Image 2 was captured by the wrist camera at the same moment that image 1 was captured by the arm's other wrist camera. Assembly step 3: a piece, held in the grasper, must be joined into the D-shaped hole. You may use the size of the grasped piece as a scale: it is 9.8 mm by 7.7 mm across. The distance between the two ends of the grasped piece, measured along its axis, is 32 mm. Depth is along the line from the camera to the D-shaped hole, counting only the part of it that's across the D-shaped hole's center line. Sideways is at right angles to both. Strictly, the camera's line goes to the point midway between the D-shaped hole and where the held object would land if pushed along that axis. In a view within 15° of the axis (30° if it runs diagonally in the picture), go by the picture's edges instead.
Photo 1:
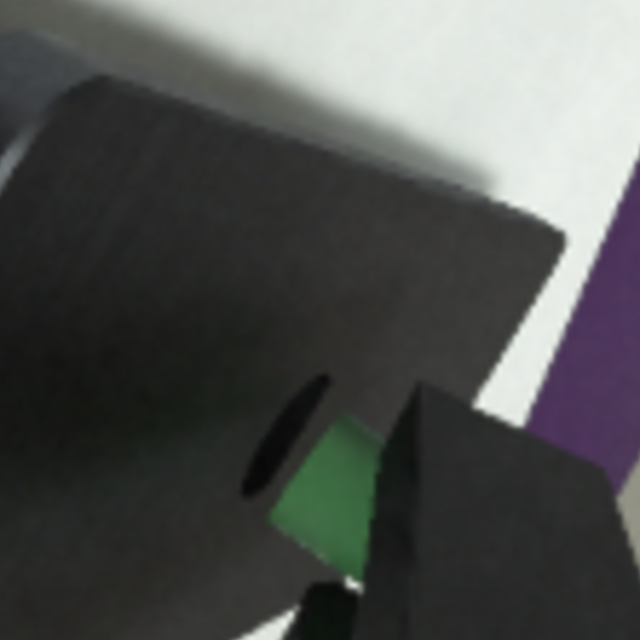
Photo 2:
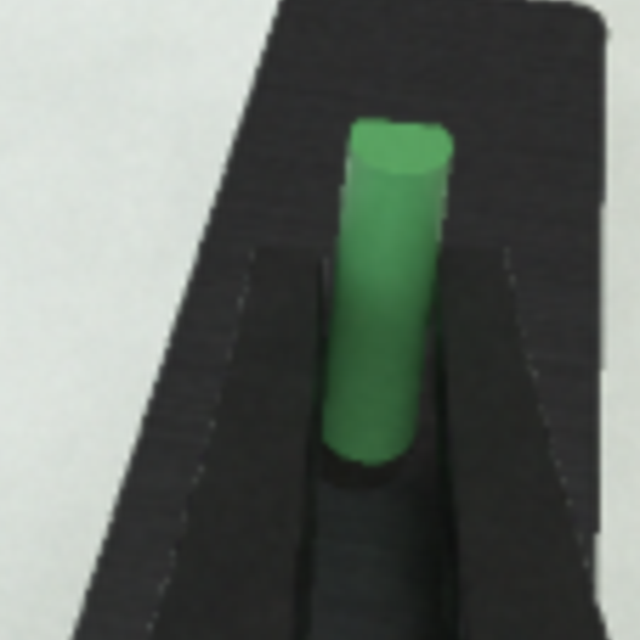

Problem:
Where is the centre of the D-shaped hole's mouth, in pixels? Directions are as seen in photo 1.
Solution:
[286, 436]
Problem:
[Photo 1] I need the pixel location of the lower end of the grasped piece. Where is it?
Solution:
[306, 465]
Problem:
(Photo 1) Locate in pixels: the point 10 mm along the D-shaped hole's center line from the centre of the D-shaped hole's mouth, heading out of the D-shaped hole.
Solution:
[395, 510]
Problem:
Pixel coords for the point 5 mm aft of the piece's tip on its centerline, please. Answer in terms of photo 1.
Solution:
[361, 504]
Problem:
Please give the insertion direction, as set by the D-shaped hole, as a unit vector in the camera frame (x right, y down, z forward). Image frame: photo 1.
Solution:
[-0.83, -0.50, 0.25]
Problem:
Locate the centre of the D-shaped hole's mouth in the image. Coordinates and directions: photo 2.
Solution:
[356, 437]
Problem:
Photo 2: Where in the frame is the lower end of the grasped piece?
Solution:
[366, 421]
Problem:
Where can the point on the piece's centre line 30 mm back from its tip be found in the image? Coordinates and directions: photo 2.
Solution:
[399, 156]
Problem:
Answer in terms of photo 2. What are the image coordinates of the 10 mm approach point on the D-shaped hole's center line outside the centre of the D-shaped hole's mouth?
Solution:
[358, 365]
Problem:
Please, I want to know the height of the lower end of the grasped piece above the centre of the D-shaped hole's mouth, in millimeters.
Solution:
2 mm
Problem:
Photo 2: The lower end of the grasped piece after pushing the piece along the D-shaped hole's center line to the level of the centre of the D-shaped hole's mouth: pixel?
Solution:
[366, 439]
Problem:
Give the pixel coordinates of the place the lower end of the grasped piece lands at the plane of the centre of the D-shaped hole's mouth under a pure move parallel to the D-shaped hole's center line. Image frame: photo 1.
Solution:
[280, 447]
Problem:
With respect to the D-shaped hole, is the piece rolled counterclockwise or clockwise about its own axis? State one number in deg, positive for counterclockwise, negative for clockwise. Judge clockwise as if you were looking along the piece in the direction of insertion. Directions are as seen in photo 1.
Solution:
8.6
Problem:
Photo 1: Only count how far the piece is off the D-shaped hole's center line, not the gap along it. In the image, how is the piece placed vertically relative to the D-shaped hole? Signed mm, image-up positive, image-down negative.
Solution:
-1 mm
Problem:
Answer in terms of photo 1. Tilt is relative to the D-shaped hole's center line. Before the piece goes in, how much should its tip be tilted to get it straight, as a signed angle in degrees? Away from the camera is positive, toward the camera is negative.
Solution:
+10.0°
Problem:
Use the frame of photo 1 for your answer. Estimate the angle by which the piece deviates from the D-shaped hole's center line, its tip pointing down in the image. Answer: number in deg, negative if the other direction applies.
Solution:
-0.8
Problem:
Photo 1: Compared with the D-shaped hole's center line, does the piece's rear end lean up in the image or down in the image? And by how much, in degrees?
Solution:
down, 0.8 degrees
